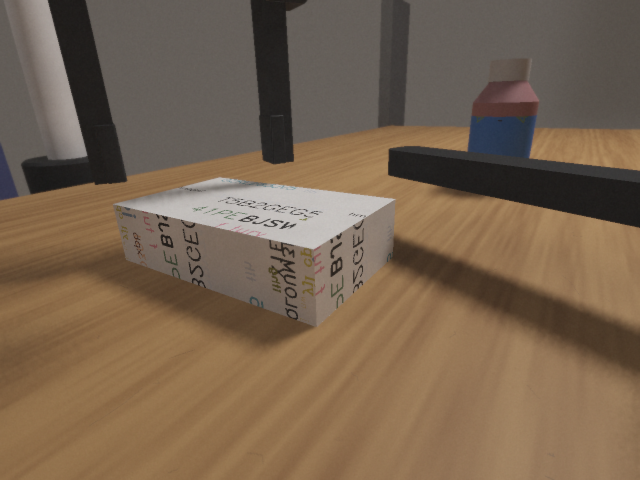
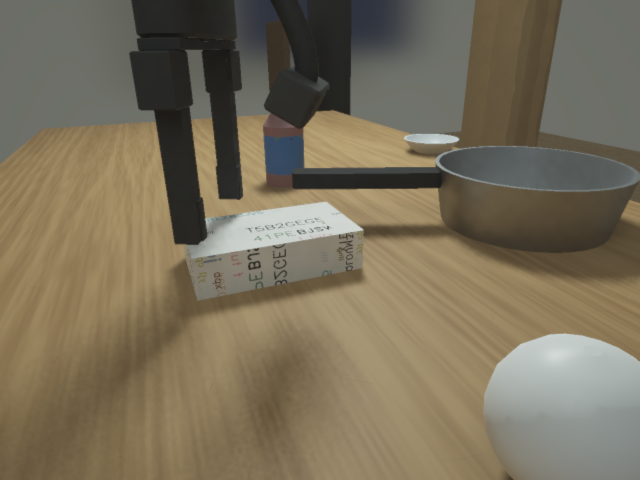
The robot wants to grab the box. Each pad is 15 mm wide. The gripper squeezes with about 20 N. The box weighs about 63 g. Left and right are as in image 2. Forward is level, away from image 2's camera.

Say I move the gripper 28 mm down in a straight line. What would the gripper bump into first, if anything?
The box
